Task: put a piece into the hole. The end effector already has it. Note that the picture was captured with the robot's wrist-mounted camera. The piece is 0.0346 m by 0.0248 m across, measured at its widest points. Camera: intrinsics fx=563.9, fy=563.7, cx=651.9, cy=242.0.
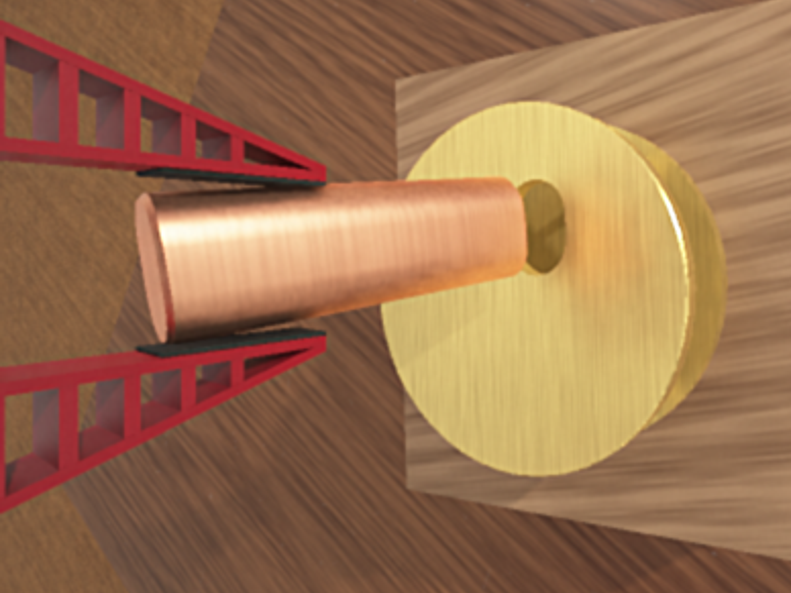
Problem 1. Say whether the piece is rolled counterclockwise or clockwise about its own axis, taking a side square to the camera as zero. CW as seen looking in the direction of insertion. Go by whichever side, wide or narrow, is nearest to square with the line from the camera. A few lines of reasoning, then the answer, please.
Across its tip, its midline runs from (501, 180) to (510, 272)
Square to the camera, that would run from (499, 180) to (512, 272)
So it's rolled about 4° clockwise
So: clockwise

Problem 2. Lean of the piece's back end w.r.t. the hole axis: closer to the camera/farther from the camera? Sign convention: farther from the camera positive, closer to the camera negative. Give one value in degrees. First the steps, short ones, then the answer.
Tip at (505, 226)
50 mm back along its center line: (352, 246)
If it were straight, that would be at (383, 221)
The difference has a component of 38.7 px farther from the camera
At about 2.65 px/mm, that's 38.7 / 2.65 = 14.6 mm
Its back end leans asin(14.6 / 50) = 17° that way, so its tip points closer to the camera
So: 17

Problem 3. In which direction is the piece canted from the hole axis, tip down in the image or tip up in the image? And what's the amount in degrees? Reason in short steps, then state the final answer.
Tip at (505, 226)
50 mm back along its center line: (352, 246)
If it were straight, that would be at (383, 221)
The difference has a component of 26.2 px down in the image
At about 3.72 px/mm, that's 26.2 / 3.72 = 7.0 mm
Its back end leans asin(7.0 / 50) = 8° that way, so its tip points up in the image
So: 8 deg up

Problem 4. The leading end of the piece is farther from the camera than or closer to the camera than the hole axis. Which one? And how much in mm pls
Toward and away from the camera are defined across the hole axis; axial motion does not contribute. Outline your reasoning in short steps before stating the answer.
Tip at (505, 226), hole at (535, 227)
Gap along the axis ≈ 13.2 mm
Pushed straight in, it lands at (529, 227)
Its miss has a component of 6.4 px farther from the camera
Scale that way ≈ 2.29 px/mm
Offset = 6.4 / 2.29 = 2.8 mm
So: 2.8 mm farther
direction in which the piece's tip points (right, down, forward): [0.65, -0.13, 0.75]
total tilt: 19 deg
